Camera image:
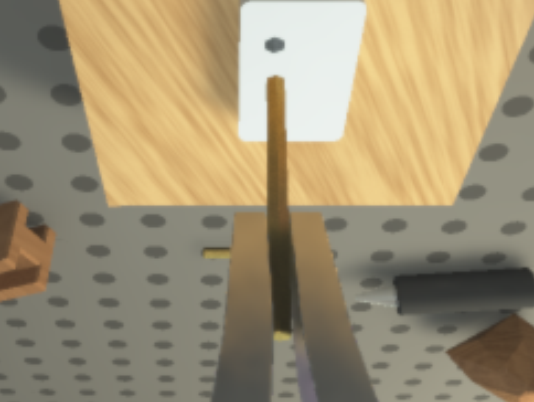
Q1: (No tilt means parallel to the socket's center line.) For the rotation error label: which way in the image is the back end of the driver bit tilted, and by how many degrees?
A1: Left, 2°

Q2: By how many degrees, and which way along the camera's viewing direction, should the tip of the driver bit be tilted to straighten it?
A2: 5° away from the camera

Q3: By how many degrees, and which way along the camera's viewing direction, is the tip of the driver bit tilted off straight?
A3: 5° toward the camera

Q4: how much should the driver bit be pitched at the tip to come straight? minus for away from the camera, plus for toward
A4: -5°
